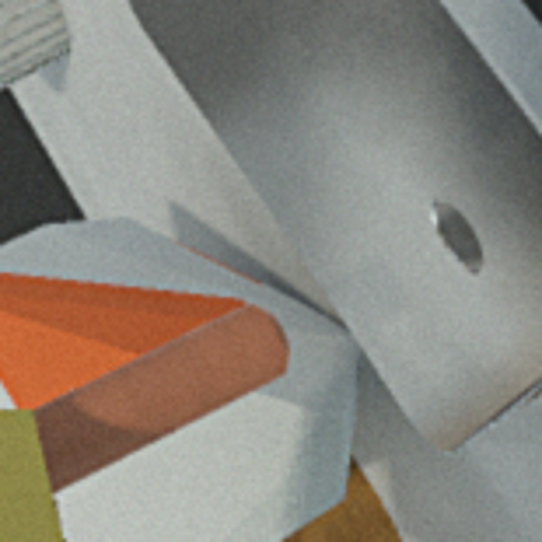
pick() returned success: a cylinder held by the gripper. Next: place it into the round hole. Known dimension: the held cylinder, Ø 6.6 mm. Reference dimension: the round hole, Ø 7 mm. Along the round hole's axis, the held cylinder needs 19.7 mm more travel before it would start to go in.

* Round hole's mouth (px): (457, 236)
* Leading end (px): (274, 335)
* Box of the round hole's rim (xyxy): [433, 201, 482, 271]
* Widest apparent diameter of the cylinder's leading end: 56 px
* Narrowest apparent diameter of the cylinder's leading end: 20 px
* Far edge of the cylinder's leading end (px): (266, 340)
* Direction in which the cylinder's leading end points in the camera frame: [0.86, -0.43, 0.28]
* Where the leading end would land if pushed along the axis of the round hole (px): (462, 222)
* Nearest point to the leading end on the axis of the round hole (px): (273, 347)
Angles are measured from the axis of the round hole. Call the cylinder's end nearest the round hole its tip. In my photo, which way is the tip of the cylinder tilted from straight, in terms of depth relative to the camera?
Away from the camera
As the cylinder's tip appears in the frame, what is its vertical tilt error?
Tip tilted down
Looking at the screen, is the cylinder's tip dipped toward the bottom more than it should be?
Yes
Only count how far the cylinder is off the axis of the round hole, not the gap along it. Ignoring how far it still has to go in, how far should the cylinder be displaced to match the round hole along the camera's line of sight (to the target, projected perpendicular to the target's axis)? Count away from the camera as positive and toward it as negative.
+3 mm
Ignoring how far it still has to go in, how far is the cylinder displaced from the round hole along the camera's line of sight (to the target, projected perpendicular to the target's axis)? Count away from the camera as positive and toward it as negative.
-3 mm
